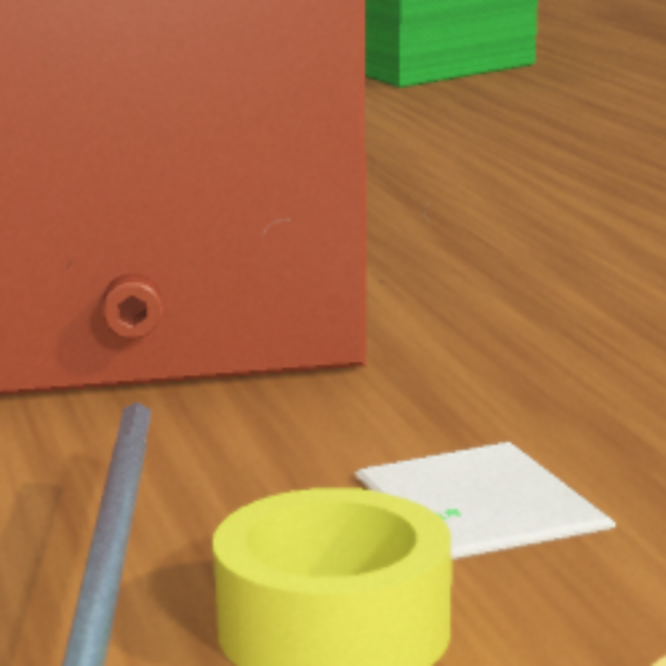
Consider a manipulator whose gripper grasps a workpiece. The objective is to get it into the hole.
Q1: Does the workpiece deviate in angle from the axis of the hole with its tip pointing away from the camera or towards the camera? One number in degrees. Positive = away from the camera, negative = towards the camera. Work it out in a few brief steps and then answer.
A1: If it were straight, the workpiece would be seen about 22° from end-on
It's seen about 23° from end-on
Its rear end leans 23 - 22 = 1° away from the camera, so its tip points towards the camera
Final answer: -1
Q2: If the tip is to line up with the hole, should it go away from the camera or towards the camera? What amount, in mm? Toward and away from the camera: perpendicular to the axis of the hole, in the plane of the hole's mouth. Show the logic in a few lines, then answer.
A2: Tip at (136, 415), hole at (132, 311)
Gap along the axis ≈ 31.7 mm
Pushed straight in, it lands at (134, 329)
Its miss has a component of 17.3 px away from the camera
Scale that way ≈ 6.93 px/mm
Offset = 17.3 / 6.93 = 2.5 mm
Final answer: Towards, 2.5 mm
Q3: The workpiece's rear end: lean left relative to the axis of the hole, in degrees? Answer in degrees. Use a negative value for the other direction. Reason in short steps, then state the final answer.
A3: Tip at (136, 415)
50 mm back along its center line: (92, 621)
If it were straight, that would be at (143, 621)
The difference has a component of 51.1 px left
At about 10.89 px/mm, that's 51.1 / 10.89 = 4.7 mm
Its rear end leans asin(4.7 / 50) = 5° that way, so its tip points right
Final answer: 5
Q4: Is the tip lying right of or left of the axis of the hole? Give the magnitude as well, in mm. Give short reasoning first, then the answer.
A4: Tip at (136, 415), hole at (132, 311)
Gap along the axis ≈ 31.7 mm
Pushed straight in, it lands at (134, 329)
Its miss has a component of 1.2 px right
Scale that way ≈ 7.28 px/mm
Offset = 1.2 / 7.28 = 0.2 mm
Final answer: Right, 0.2 mm
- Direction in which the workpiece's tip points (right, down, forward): [0.17, -0.46, 0.87]
